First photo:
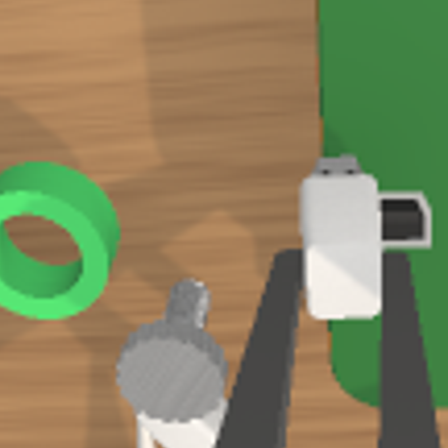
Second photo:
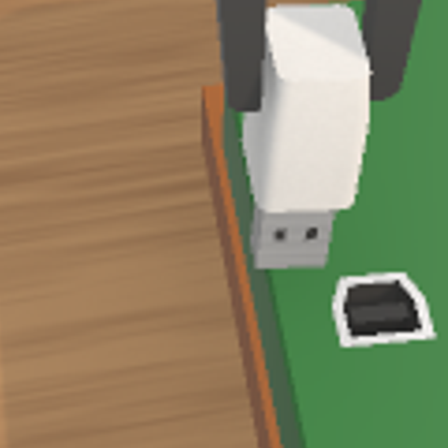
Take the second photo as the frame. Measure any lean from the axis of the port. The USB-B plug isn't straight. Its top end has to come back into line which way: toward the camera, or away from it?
toward

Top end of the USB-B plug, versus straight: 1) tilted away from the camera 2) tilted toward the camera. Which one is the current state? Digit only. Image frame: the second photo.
1

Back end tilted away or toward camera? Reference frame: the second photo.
away

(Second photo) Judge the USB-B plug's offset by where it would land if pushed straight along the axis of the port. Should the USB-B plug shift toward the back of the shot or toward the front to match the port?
Toward the front

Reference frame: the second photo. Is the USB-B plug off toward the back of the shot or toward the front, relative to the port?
Toward the back

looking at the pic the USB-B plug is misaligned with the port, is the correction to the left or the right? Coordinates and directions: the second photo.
to the right

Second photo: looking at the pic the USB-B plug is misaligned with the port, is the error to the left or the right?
to the left

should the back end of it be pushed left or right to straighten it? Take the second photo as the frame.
left

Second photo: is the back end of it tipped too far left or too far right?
right
